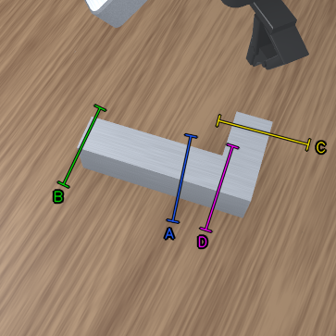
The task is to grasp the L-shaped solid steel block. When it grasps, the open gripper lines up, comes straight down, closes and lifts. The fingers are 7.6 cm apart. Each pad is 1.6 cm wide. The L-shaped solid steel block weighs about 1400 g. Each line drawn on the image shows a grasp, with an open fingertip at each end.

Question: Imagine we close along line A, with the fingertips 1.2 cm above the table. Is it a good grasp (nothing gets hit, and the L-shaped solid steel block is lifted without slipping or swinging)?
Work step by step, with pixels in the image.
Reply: Open fingertips: (172, 221) and (190, 135)
Way in: clear.
The fingers overlap it by 2.3 cm from their tips.
Width at the pads: 3.1 cm
Once gripped, the pads press on it about 5° from head-on.
Weight: about 1400 g
Center of mass: (185, 162), 0.8 cm horizontally from the middle of where it's gripped
The pads can hold that.
Answer: Yes
